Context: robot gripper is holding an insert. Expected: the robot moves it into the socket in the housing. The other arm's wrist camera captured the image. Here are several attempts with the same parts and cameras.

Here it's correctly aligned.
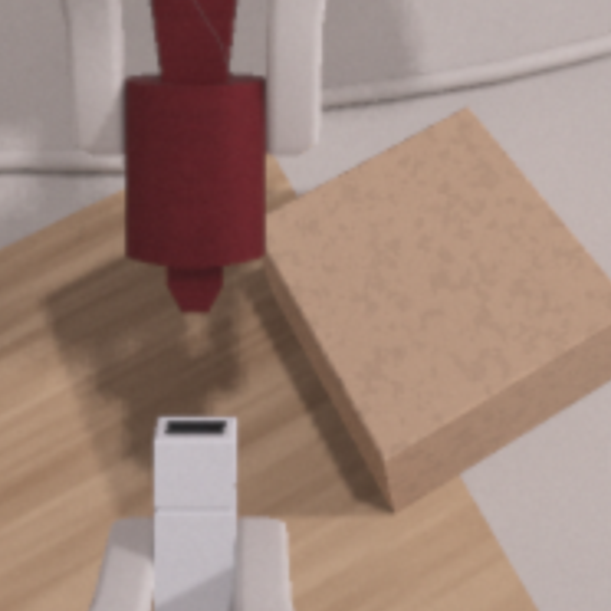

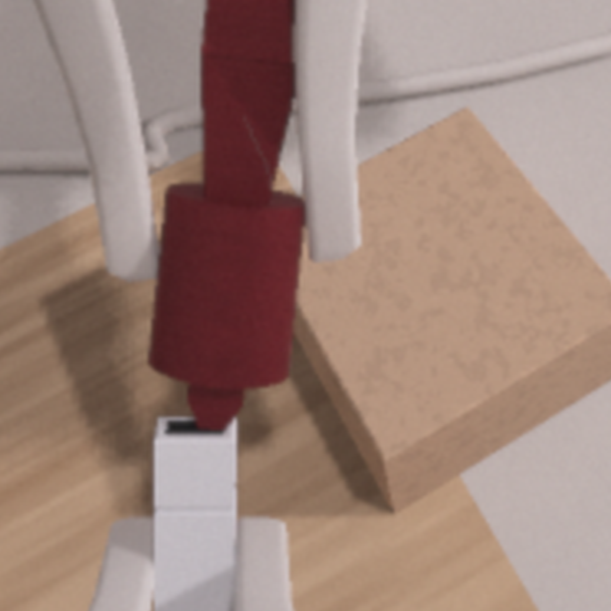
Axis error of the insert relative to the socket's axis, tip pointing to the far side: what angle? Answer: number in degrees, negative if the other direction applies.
-1

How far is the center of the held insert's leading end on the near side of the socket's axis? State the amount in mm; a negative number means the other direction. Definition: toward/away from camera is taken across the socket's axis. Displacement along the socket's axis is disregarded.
0.6

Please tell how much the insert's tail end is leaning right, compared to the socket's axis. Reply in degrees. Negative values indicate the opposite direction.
6

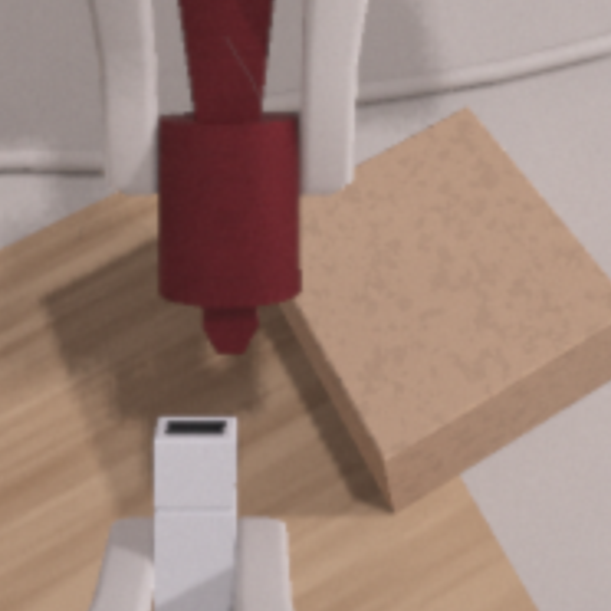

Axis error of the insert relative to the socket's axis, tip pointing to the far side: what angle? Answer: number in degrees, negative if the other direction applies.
-2

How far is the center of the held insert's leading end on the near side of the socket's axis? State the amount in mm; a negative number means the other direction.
1.3

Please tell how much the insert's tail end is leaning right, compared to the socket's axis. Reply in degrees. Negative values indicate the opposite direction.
-1

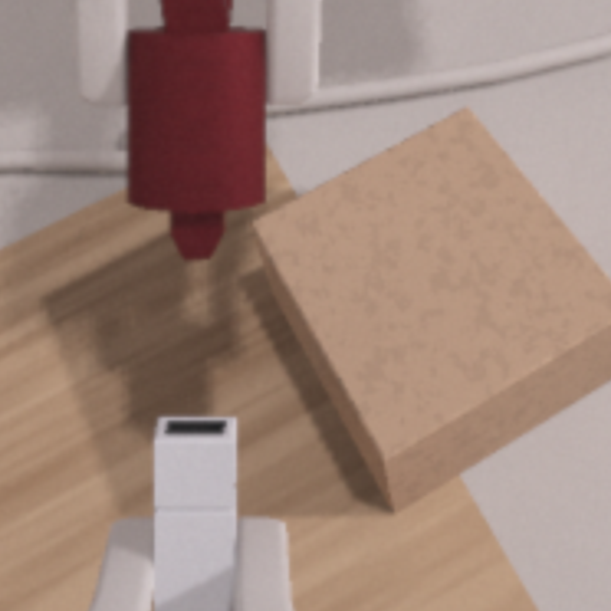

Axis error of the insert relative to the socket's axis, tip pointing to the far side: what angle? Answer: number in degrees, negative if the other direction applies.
0

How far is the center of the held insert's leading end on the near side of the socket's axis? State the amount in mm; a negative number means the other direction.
-2.5

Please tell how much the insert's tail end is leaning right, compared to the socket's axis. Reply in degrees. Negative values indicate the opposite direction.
0

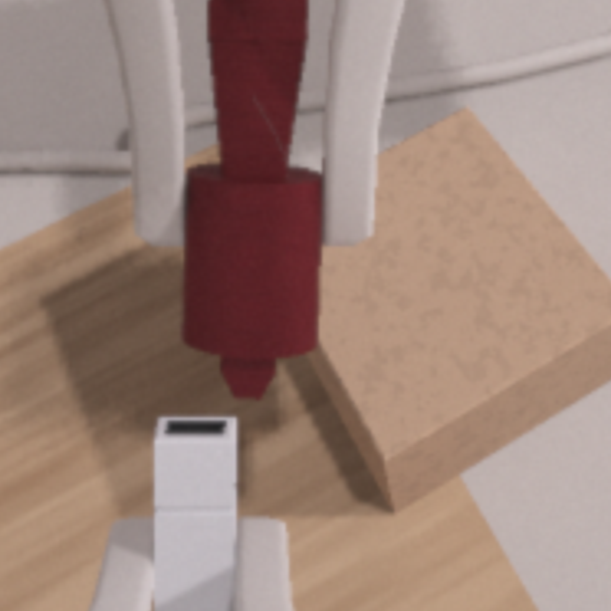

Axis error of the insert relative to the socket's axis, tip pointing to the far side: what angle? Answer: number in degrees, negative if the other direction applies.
0

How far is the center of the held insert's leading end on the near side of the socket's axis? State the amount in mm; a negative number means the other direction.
-4.0

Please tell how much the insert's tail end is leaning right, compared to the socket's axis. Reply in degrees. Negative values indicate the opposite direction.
2

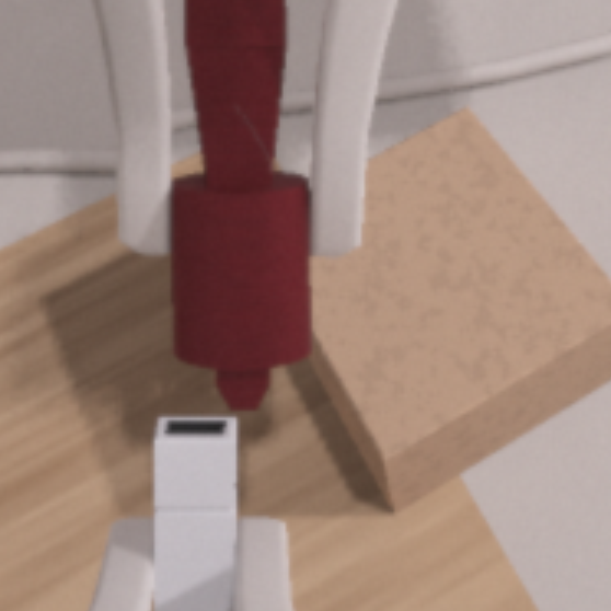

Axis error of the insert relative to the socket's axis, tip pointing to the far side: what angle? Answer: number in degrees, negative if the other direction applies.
0

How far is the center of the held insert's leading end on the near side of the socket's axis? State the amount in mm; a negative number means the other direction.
-2.1

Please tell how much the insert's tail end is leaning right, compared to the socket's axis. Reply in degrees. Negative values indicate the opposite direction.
-1

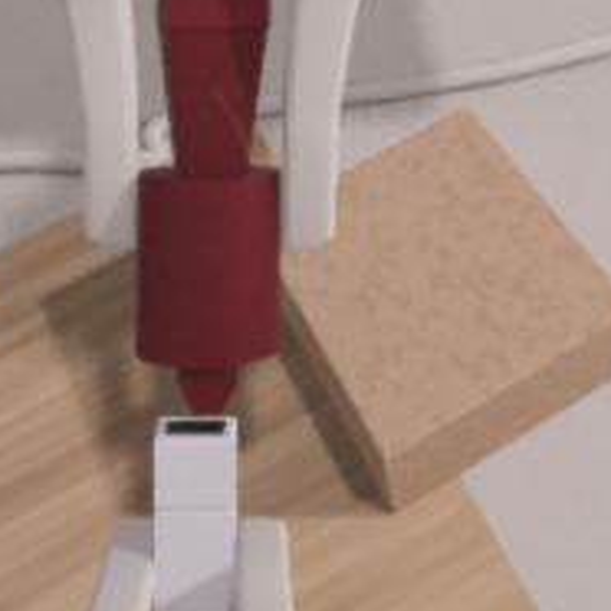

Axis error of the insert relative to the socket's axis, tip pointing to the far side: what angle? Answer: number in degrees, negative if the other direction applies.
-4

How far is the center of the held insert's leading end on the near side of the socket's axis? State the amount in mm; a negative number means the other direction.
4.1

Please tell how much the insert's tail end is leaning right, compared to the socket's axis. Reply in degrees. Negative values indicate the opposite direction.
1

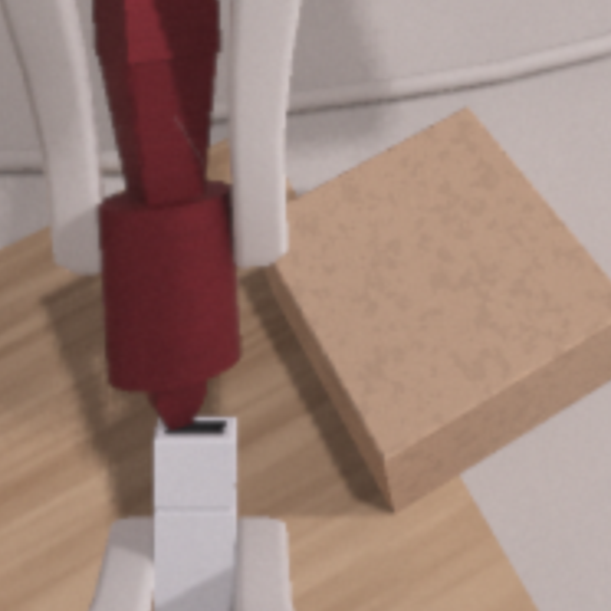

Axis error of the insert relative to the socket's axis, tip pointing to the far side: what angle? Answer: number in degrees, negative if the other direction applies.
0

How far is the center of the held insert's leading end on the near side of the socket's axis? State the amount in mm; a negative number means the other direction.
-0.5

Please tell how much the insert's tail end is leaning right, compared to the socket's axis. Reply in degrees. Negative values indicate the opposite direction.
-3
